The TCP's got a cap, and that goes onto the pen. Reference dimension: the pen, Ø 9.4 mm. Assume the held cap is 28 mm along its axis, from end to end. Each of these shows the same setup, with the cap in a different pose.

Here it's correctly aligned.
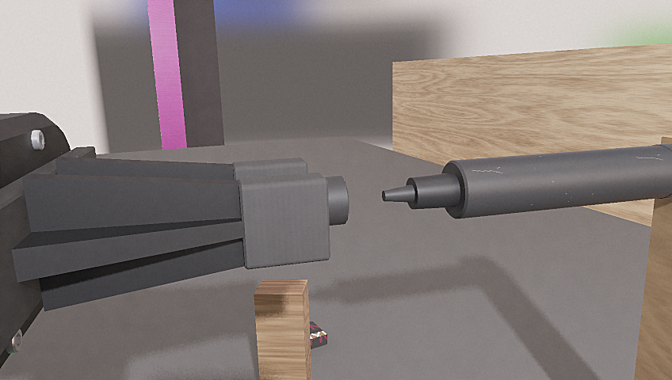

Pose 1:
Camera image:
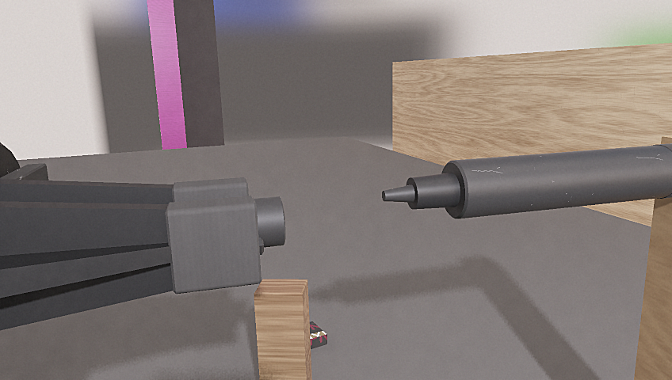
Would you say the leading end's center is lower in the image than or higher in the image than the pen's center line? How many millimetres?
3.9 mm lower
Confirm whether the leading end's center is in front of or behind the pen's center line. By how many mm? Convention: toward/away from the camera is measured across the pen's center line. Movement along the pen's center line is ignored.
4.1 mm behind
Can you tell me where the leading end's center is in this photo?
[281, 220]
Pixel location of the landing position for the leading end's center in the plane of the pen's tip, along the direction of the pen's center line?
[380, 211]

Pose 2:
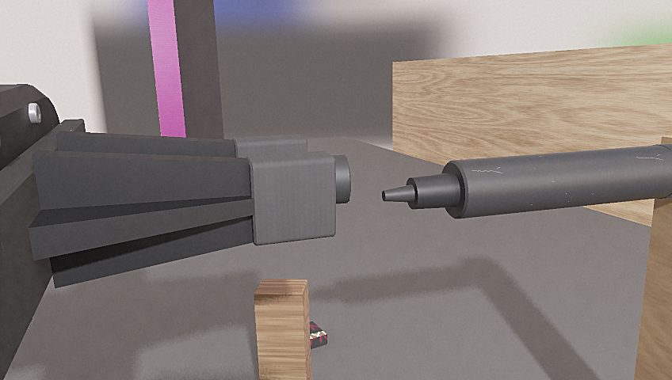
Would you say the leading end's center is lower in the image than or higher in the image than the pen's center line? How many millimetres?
5.3 mm higher
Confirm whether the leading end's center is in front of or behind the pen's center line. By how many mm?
0.3 mm behind
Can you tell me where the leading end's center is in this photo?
[346, 178]
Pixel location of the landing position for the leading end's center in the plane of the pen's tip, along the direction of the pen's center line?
[381, 175]

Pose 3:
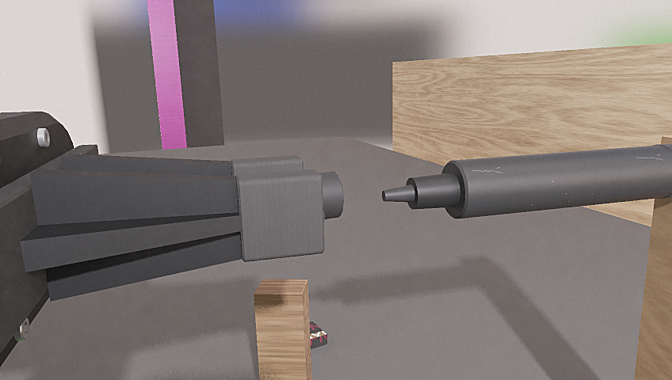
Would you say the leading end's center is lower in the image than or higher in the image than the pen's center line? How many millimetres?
1.6 mm higher
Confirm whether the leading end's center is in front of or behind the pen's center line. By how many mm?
6.4 mm behind
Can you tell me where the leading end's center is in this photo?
[335, 194]
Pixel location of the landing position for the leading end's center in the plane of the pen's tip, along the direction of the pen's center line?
[375, 190]

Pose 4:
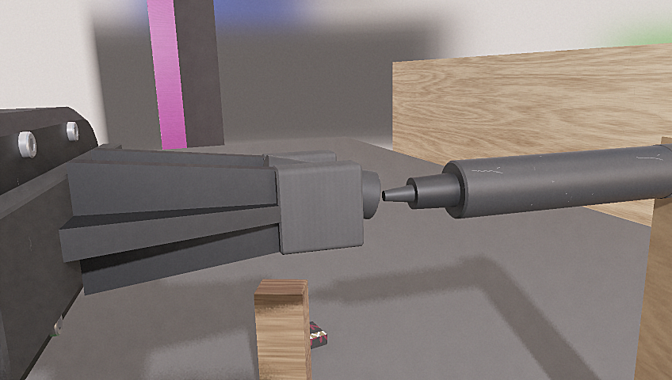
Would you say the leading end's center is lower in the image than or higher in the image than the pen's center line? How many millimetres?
0.4 mm higher
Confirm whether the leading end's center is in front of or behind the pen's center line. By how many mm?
0.1 mm in front
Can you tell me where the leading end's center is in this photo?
[371, 195]
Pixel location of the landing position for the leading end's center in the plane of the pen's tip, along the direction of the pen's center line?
[383, 194]

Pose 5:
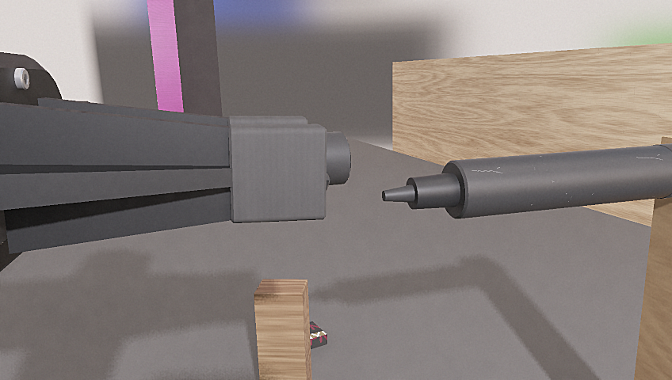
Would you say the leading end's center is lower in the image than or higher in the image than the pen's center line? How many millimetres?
10.3 mm higher
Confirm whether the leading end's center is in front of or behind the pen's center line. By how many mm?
7.6 mm in front
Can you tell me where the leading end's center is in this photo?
[341, 158]
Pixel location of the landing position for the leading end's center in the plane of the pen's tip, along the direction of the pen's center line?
[390, 154]
